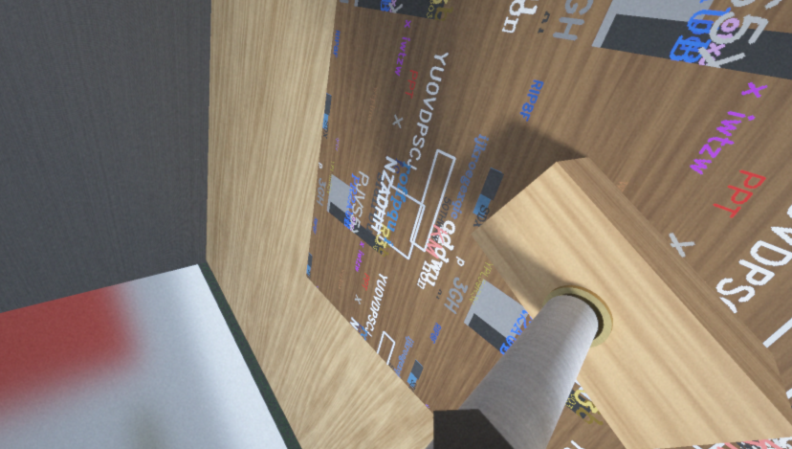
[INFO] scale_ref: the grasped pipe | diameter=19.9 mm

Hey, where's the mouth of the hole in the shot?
(574, 317)
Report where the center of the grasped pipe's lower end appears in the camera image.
(569, 319)
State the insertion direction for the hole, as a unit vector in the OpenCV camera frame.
[0.68, -0.20, 0.71]
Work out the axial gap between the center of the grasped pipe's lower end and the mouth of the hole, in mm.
3.0 mm
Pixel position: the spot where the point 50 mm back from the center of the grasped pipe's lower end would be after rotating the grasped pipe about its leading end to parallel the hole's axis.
(517, 389)
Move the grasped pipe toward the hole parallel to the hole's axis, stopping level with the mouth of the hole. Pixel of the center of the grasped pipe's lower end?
(571, 316)
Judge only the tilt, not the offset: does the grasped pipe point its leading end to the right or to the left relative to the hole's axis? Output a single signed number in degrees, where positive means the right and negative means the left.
-2
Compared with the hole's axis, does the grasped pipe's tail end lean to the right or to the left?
right
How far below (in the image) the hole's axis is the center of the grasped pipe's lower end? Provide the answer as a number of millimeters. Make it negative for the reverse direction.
-0.3
